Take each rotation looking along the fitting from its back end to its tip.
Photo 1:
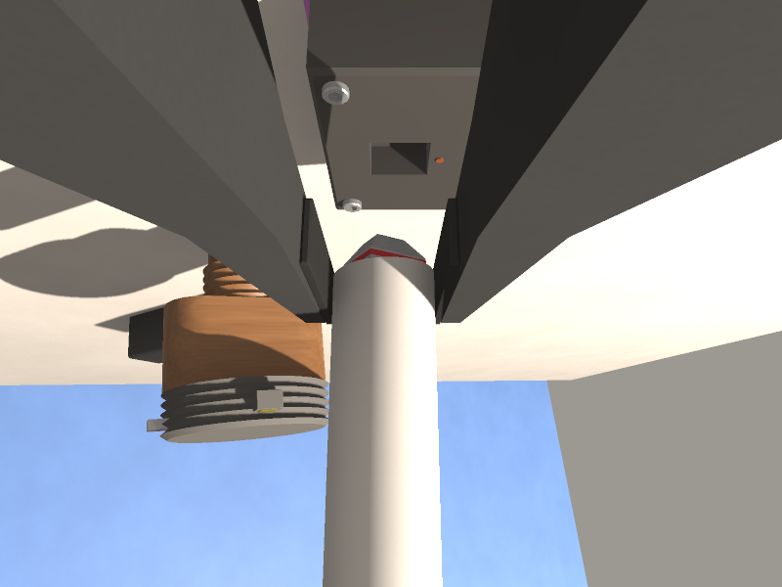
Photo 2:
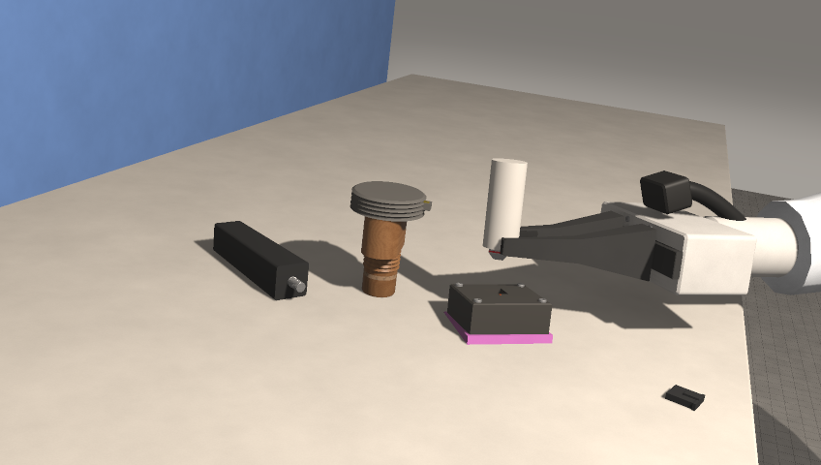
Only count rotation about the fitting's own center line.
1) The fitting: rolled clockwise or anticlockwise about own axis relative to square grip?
Clockwise
